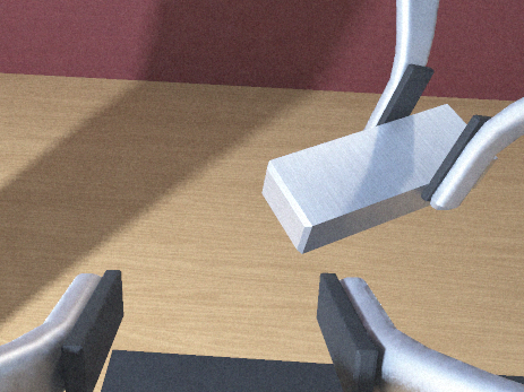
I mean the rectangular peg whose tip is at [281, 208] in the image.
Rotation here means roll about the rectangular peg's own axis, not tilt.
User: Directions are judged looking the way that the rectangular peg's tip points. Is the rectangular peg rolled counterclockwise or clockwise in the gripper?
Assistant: counterclockwise
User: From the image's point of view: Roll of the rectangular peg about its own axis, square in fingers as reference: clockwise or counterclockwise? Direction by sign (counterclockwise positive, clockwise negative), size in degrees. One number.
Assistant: -12
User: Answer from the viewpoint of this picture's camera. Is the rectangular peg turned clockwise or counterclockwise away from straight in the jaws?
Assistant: clockwise
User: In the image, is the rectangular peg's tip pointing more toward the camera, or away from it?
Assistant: toward
